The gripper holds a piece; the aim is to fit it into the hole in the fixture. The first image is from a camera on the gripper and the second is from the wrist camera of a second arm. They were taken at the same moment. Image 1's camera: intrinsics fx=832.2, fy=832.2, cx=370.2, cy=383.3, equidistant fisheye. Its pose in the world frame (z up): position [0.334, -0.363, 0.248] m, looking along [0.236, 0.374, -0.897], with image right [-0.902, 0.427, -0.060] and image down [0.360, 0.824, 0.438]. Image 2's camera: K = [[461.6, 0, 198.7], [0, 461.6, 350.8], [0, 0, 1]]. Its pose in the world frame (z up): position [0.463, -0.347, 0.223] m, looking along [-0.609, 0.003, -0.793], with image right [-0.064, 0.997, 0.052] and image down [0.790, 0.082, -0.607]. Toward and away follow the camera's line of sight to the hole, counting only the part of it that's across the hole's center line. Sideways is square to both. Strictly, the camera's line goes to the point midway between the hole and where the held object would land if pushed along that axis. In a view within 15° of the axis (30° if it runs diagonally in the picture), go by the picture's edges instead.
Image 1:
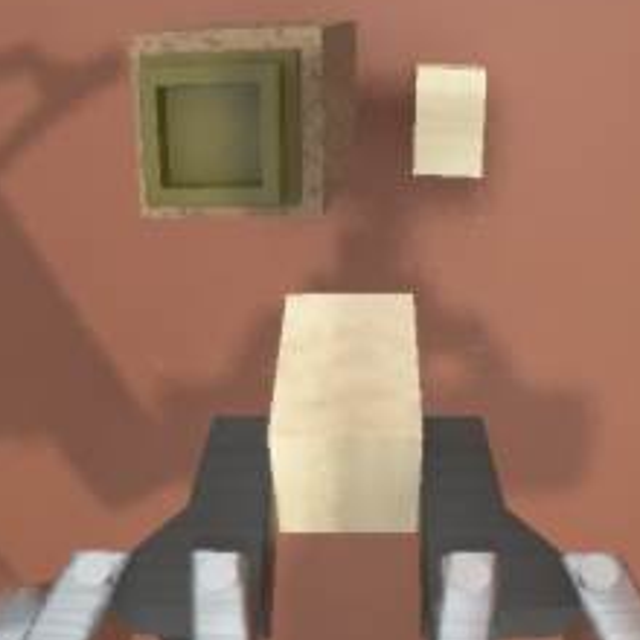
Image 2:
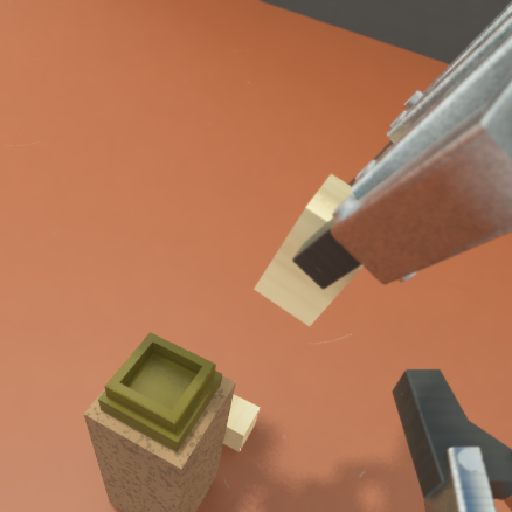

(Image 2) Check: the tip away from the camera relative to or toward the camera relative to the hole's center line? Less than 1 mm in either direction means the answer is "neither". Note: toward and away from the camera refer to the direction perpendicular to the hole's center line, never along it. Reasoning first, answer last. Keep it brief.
Image 2: tip at (293, 288), hole at (161, 374)
Image 1: tip at (350, 343), hole at (208, 136)
Let g be the gap along the axis, d the offset away from image 2's camera, and s the offset to the right in image 2
s ≈ 36.0 mm
In image 2 it looks 23.8 mm out along the axis: 0.57 g + 0.8 d - 0.17 s = 23.8
In image 1 it looks -0.7 mm out along the axis: 0.29 g - 0.94 d + 0.18 s = -0.7
Solving: g = 29.1 mm, d = 16.6 mm
Answer: Away

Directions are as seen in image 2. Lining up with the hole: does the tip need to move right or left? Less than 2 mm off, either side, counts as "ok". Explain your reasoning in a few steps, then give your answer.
Tip at (293, 288), hole at (161, 374)
Gap along the axis ≈ 29.5 mm
Pushed straight in, it lands at (275, 350)
Its miss has a component of 108.4 px right
Scale that way ≈ 3.01 px/mm
Offset = 108.4 / 3.01 = 36.0 mm
Answer: Left

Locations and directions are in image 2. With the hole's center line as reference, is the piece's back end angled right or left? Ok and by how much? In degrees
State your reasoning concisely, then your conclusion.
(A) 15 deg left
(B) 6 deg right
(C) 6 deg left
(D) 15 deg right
Tip at (293, 288)
10 mm back along its center line: (310, 266)
If it were straight, that would be at (301, 262)
The difference has a component of 9.7 px right
At about 3.69 px/mm, that's 9.7 / 3.69 = 2.6 mm
Its back end leans asin(2.6 / 10) = 15° that way, so its tip points left
Answer: D

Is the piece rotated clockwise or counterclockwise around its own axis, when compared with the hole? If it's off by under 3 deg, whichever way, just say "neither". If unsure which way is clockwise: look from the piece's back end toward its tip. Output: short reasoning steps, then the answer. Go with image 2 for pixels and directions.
Across its tip, its midline runs from (266, 271) to (320, 307)
Matched to the hole, that would run from (266, 271) to (320, 307)
So it's rolled about 0°
Answer: neither

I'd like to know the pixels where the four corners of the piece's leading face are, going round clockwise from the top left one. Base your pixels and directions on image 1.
(287, 294), (413, 294), (409, 389), (294, 389)

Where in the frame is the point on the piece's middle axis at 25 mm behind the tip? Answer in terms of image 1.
(347, 460)

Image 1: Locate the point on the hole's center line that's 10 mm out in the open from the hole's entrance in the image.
(194, 145)

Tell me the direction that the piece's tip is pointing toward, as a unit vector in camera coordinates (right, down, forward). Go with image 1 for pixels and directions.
[0.00, -0.66, 0.75]

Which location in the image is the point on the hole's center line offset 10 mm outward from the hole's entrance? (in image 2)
(161, 355)

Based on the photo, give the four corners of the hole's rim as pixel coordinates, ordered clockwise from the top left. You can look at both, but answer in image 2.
(152, 341), (202, 366), (171, 410), (119, 382)

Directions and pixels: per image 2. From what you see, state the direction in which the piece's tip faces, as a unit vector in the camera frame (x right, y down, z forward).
[-0.31, 0.52, 0.80]

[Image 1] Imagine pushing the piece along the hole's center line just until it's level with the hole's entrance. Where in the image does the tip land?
(363, 282)
